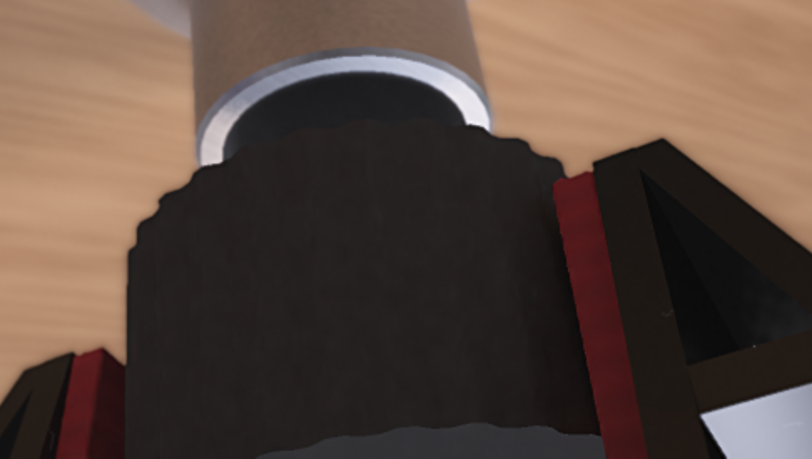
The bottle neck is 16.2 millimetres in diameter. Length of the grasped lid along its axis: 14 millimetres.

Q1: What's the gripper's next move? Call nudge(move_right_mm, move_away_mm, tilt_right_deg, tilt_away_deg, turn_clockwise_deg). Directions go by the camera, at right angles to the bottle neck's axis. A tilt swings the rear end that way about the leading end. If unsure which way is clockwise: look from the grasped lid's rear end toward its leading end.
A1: nudge(0.0, 0.3, 0, 0, 0)
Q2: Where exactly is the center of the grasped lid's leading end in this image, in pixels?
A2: x=360, y=258
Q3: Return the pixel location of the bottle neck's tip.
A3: x=345, y=149
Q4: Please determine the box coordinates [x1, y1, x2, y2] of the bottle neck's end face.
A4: [195, 52, 494, 229]
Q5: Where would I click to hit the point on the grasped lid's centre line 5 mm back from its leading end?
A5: x=373, y=350
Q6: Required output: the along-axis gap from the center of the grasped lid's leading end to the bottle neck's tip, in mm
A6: 7.0 mm
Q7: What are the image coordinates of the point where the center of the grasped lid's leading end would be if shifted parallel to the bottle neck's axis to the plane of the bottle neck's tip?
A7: x=345, y=145
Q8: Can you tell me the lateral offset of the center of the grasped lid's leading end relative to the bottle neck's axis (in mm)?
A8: 0.3 mm
